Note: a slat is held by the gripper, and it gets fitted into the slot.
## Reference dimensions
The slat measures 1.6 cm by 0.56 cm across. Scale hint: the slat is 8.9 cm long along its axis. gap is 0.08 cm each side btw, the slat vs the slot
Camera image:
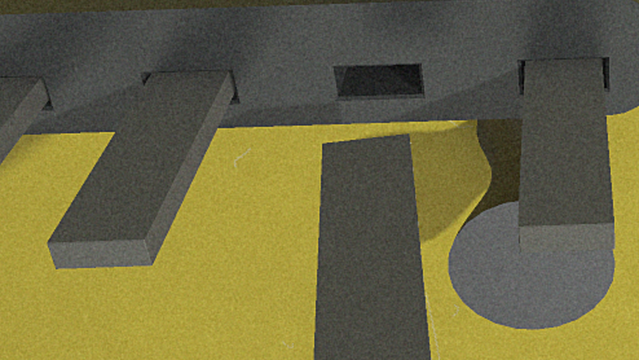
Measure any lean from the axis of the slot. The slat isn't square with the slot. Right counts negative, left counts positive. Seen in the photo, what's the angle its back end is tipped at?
-8°

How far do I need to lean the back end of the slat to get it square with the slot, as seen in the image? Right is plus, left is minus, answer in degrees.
-8°

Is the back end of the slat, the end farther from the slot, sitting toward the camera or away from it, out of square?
Toward the camera

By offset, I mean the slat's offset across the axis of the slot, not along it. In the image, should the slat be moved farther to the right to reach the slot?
No

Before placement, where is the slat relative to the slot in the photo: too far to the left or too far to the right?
It's too far to the right.

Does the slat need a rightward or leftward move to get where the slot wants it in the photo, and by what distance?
Leftward, 1.5 mm
